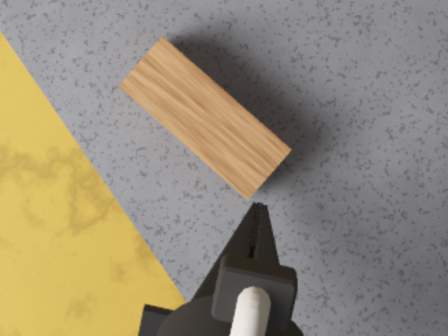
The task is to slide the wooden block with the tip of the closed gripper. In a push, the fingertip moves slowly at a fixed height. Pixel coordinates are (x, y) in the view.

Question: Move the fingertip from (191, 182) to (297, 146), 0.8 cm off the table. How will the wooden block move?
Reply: It slides, and turns counterclockwise by about 35° (seen from above).
